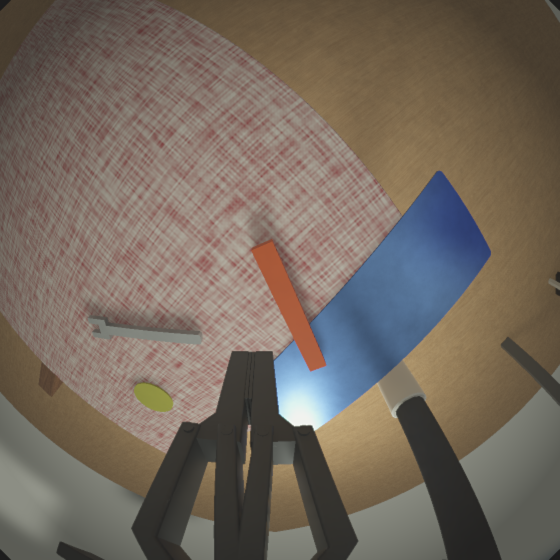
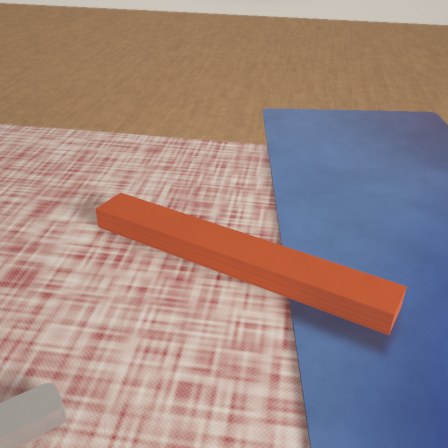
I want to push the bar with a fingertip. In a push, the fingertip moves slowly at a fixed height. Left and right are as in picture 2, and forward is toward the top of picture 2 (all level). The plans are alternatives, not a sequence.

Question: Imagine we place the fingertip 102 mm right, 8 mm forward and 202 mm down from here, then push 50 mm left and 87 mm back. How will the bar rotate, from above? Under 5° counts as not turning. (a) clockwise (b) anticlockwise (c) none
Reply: b

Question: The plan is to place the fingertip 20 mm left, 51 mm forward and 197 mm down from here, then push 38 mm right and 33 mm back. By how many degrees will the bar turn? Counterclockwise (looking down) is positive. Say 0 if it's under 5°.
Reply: 0

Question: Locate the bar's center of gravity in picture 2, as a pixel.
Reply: (235, 253)

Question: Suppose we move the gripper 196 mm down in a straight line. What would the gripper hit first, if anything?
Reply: The bar
